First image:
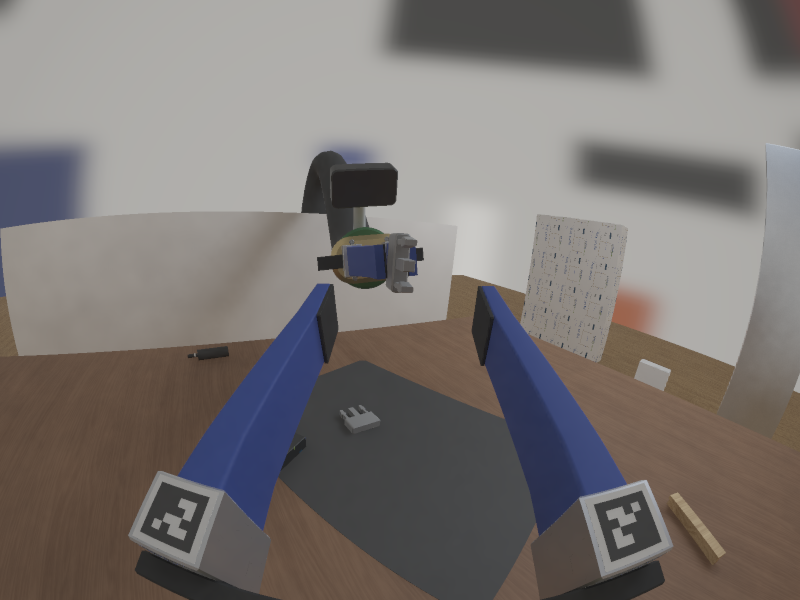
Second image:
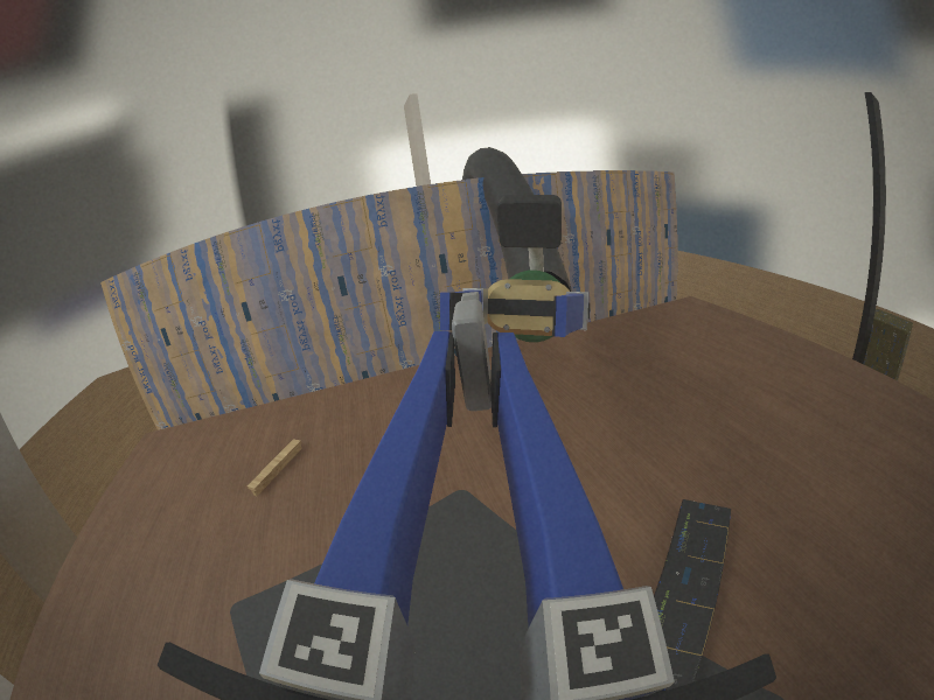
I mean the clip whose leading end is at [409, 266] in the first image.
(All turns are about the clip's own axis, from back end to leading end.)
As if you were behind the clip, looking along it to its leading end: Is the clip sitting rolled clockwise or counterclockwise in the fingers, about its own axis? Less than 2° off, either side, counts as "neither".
counterclockwise
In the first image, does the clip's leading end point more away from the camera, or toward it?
toward
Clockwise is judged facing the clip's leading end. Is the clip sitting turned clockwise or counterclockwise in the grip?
clockwise
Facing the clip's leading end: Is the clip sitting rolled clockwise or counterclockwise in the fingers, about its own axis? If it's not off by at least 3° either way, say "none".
clockwise
